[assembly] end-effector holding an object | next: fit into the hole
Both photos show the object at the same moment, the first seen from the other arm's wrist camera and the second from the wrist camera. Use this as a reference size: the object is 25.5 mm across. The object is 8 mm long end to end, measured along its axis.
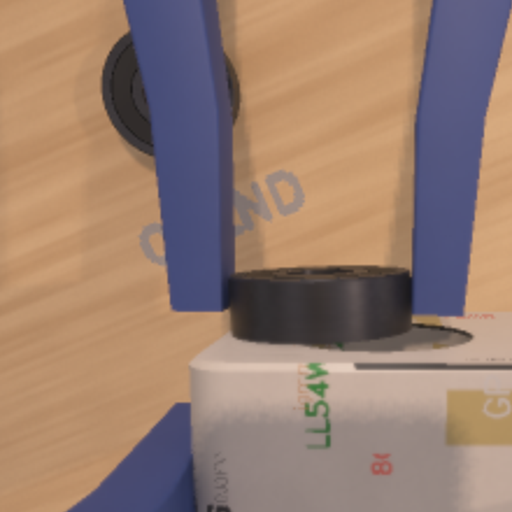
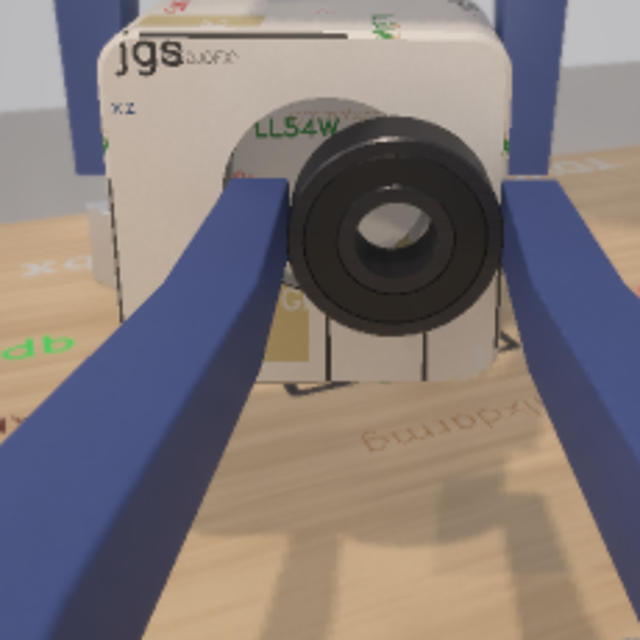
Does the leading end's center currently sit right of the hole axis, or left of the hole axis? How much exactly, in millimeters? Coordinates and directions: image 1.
left, 8.0 mm
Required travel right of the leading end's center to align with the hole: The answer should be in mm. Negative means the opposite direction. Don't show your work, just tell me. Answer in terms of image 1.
8.0
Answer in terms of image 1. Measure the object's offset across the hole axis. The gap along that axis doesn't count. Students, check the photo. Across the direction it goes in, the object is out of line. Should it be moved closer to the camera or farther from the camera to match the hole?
Closer
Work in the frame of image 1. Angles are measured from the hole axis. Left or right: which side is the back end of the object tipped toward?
Left
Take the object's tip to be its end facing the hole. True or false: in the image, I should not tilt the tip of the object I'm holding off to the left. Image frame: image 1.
False
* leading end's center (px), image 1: [322, 329]
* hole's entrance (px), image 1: [379, 335]
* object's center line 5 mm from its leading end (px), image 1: [321, 294]
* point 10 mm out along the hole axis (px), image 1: [379, 263]
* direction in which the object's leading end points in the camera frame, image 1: [0.02, 0.98, 0.17]
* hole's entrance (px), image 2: [328, 198]
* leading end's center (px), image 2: [393, 213]
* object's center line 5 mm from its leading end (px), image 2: [394, 230]
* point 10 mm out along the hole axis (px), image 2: [323, 232]
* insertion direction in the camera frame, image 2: [-0.03, -0.29, 0.96]
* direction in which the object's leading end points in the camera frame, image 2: [-0.06, -0.29, 0.95]
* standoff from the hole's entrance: 0.5 mm
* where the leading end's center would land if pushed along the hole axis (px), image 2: [393, 211]
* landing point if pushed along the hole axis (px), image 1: [322, 333]
